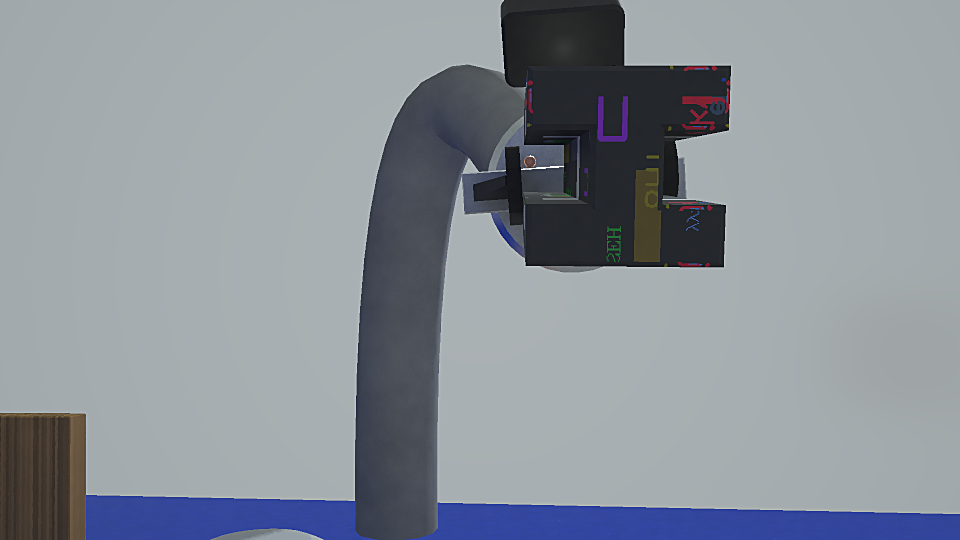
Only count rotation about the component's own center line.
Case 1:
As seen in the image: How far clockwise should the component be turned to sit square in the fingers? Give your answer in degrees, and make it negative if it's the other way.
-4
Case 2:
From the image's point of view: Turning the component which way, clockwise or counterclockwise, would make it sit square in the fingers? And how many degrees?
4° counterclockwise
